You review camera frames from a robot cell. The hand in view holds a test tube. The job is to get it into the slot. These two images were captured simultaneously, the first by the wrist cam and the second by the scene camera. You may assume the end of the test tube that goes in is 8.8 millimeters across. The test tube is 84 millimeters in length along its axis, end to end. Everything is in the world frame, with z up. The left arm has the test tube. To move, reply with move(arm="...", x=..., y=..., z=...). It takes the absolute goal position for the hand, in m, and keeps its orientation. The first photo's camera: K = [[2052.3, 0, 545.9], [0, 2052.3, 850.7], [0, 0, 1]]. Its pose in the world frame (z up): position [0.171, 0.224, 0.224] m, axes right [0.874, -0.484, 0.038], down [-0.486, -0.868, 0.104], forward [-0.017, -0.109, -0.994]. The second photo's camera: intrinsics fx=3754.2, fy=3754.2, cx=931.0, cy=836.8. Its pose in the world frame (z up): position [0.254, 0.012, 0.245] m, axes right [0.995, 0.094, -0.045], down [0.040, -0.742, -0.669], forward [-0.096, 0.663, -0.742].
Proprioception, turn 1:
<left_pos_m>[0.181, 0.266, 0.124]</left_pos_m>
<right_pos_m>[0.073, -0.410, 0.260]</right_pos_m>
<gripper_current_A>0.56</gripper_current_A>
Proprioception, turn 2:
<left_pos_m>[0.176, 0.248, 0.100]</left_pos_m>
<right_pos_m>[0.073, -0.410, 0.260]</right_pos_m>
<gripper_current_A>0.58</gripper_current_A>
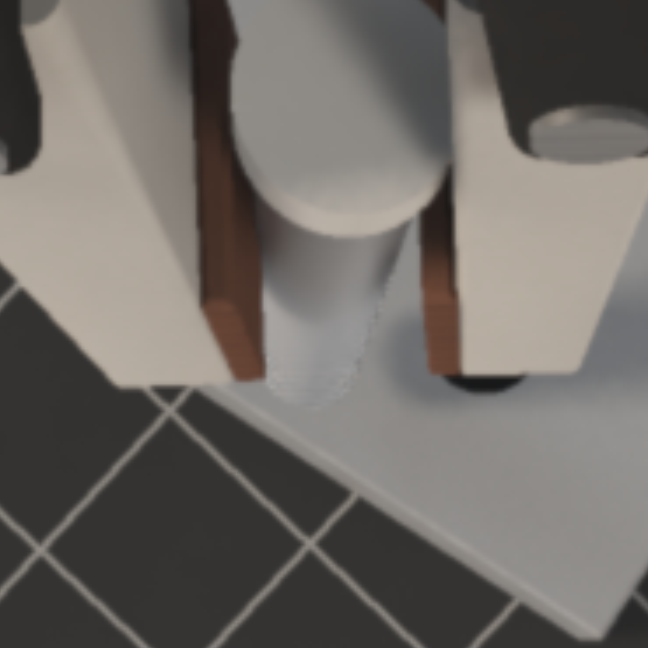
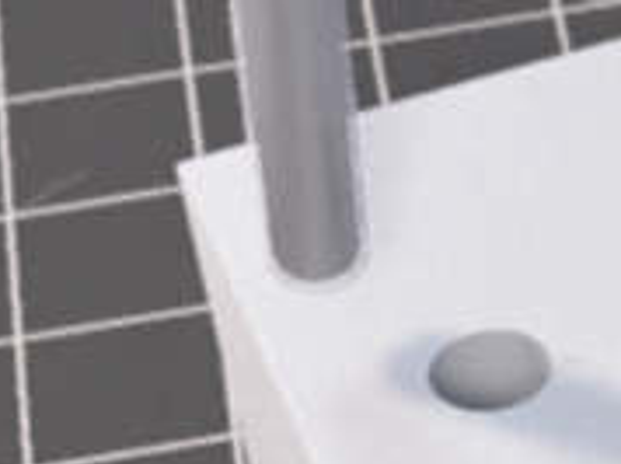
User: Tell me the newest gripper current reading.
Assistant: 0.58 A
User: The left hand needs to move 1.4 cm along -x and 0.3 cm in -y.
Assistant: move(arm="left", x=0.162, y=0.245, z=0.100)
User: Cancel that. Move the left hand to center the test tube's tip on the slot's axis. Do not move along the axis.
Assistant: move(arm="left", x=0.191, y=0.243, z=0.100)
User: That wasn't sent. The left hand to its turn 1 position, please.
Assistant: move(arm="left", x=0.181, y=0.266, z=0.124)
